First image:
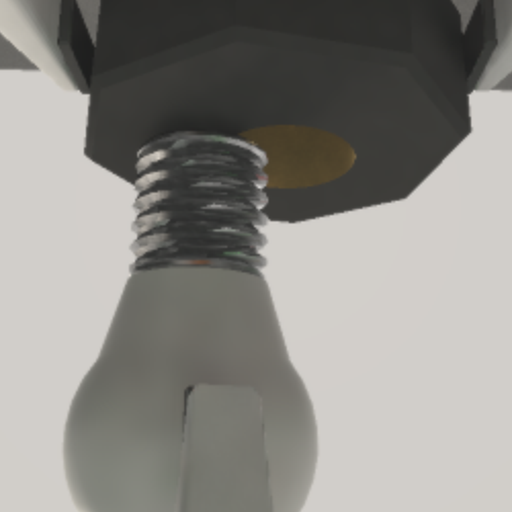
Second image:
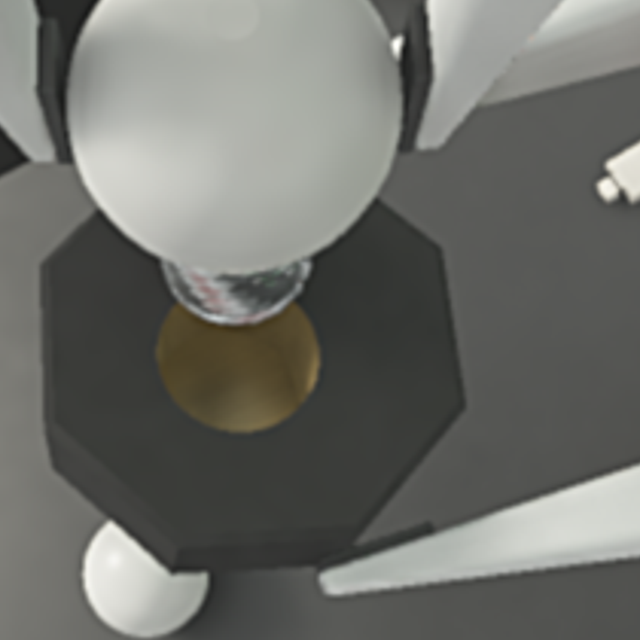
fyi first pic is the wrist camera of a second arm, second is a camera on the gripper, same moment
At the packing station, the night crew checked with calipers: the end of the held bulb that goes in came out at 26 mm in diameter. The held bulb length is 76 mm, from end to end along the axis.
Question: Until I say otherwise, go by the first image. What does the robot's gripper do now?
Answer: Swing the held bulb's rear end 6° to the near side, pivoting on its leading end. Move the held bulb 16.6 mm right and 4.2 mm to the far side. Then guide it straight in.
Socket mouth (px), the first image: [286, 159]
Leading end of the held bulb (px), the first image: [202, 153]
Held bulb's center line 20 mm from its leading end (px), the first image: [199, 253]
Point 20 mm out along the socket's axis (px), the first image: [285, 252]
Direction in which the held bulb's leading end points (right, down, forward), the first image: [0.01, -0.95, 0.32]
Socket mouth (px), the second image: [238, 353]
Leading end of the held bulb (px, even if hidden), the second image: [235, 257]
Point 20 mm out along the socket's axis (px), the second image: [249, 310]
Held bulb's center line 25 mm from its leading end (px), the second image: [234, 197]
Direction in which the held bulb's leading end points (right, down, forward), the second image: [0.04, 0.33, 0.94]
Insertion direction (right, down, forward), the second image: [-0.05, 0.36, 0.93]
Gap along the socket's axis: 1.6 mm
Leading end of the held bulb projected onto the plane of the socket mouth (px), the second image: [234, 260]
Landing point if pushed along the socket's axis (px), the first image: [203, 146]
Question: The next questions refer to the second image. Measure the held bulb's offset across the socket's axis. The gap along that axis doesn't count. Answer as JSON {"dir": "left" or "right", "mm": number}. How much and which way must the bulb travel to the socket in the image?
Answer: {"dir": "right", "mm": 4.4}
